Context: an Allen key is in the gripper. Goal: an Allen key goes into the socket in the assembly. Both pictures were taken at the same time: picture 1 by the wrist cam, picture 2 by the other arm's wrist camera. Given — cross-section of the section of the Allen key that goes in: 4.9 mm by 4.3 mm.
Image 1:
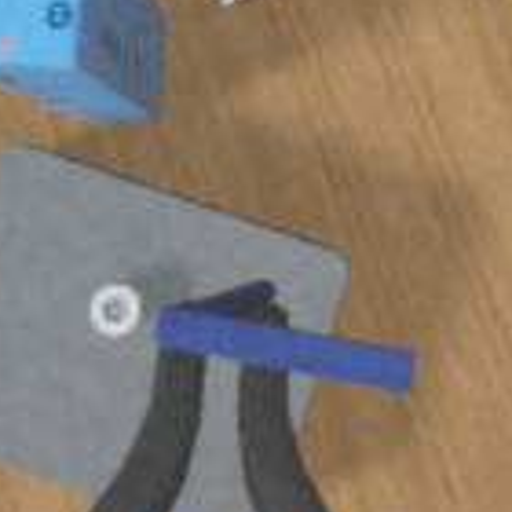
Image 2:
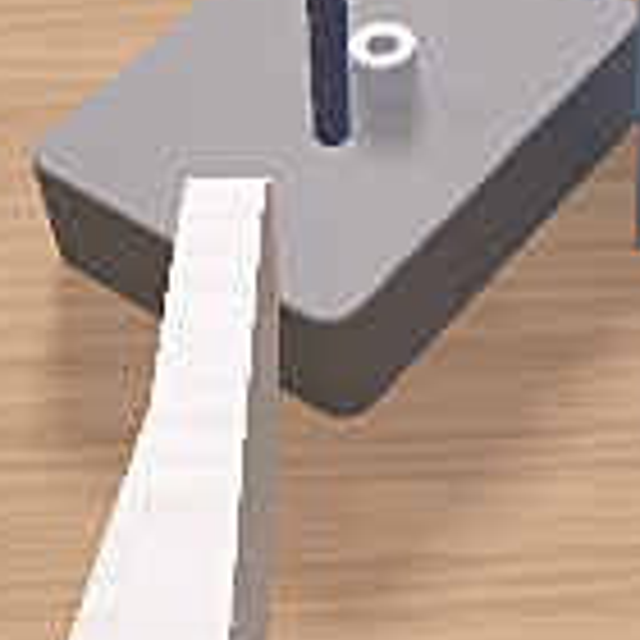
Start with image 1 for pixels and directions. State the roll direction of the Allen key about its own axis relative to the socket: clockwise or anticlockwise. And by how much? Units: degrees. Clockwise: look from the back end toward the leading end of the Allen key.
Can't tell exactly from this view: probably between 5° anticlockwise and 40° anticlockwise. A closer look or another angle would help.

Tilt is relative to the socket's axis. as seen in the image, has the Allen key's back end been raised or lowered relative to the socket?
it's been raised.

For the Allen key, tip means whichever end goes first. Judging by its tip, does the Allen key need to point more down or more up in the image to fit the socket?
up

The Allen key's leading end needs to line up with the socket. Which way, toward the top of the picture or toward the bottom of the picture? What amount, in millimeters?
4.4 mm down

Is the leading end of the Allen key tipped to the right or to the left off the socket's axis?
Right

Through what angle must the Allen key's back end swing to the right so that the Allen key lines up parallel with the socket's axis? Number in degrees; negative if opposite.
6
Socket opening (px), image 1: (115, 309)
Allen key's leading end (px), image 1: (265, 291)
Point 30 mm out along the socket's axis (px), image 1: (84, 328)
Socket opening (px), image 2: (382, 44)
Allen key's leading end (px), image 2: (332, 136)
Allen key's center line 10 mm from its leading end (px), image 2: (329, 76)
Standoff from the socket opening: 10.5 mm
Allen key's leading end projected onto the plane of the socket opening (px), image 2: (340, 191)
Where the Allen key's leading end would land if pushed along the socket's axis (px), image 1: (266, 287)

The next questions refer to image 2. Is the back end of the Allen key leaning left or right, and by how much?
Right, 4°
